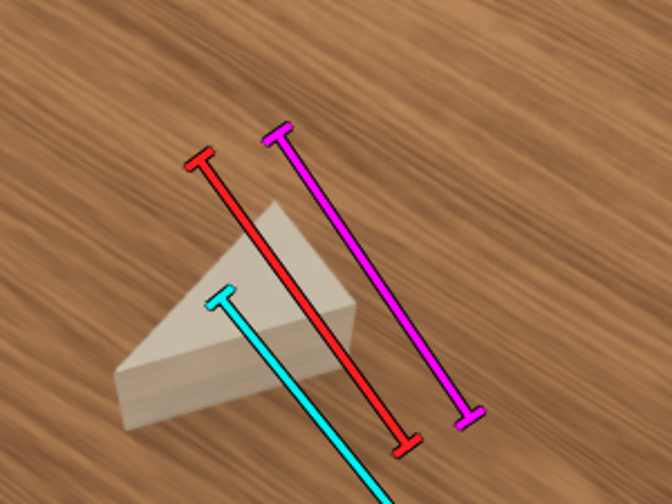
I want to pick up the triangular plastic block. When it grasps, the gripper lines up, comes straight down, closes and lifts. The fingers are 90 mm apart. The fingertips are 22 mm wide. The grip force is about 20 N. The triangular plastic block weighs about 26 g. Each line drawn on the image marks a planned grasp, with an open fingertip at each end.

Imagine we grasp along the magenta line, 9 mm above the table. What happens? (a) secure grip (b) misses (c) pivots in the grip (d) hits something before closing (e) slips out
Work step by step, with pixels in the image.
Open fingertips: [277, 134] and [470, 418]
Way in: clear.
Between the pads: nothing. They close 5 mm to the side of it.
Answer: b
